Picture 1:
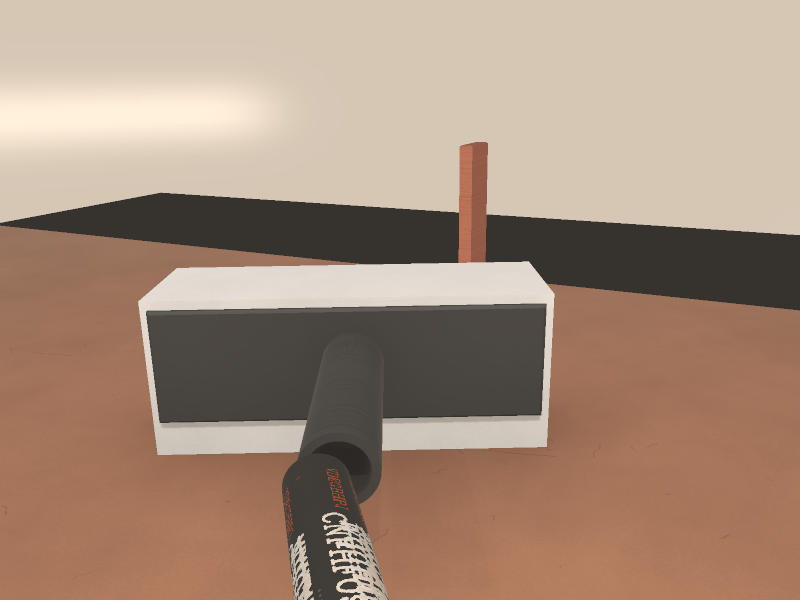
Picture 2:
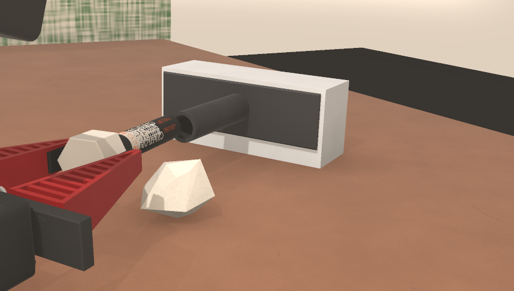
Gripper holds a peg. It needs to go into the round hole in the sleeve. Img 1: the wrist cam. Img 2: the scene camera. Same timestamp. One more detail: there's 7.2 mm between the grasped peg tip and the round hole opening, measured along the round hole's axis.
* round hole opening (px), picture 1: (338, 471)
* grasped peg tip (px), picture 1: (316, 485)
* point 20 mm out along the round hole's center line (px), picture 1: (331, 526)
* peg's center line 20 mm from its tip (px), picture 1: (327, 538)
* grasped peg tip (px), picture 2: (169, 127)
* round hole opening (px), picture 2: (182, 127)
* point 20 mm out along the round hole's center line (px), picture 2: (161, 134)
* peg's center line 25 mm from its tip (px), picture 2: (149, 135)
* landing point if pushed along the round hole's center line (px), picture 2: (176, 124)
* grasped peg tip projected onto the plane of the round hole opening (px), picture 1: (319, 467)
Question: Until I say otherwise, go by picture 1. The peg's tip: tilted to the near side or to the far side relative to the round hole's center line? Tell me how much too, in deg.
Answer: 5° to the far side
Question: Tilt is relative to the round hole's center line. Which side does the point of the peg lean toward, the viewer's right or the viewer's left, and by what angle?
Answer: The viewer's left, 11°
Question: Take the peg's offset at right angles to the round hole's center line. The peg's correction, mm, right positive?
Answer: 4 mm
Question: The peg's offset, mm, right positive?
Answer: -4 mm
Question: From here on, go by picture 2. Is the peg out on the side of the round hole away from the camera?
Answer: Yes
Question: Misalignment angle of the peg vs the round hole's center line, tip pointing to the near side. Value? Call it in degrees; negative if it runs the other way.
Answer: -12
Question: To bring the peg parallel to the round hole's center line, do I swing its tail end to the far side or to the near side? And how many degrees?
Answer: 12° to the far side
